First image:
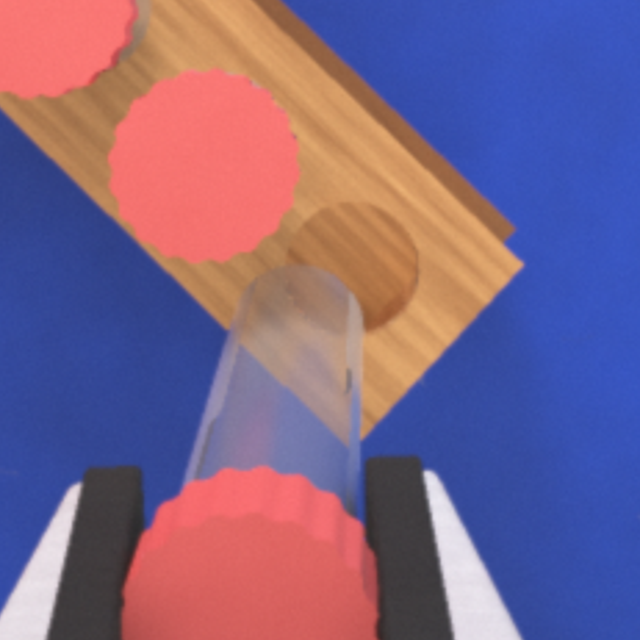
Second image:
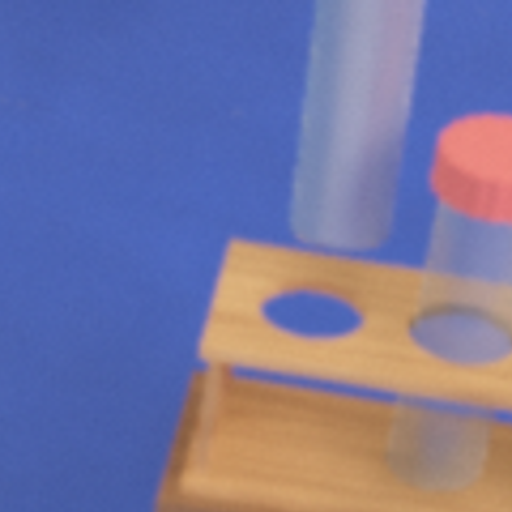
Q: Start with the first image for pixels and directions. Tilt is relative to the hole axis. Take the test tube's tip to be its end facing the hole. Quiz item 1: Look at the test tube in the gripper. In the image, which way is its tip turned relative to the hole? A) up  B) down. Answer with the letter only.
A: A

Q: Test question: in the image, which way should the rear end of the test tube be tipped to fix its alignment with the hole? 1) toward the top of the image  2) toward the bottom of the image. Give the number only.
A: 1

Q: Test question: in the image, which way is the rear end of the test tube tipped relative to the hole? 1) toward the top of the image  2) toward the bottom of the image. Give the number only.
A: 2

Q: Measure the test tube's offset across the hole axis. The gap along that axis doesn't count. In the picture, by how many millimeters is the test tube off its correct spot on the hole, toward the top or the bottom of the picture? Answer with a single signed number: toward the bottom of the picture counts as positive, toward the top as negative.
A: +6.6 mm

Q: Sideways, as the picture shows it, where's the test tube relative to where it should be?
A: Too far left

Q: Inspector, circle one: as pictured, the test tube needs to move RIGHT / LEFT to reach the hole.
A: Right

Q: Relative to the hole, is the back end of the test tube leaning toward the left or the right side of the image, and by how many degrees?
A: Toward the left side, 5.3 degrees

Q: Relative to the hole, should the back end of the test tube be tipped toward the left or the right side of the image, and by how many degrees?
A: Toward the right side, 5.3 degrees
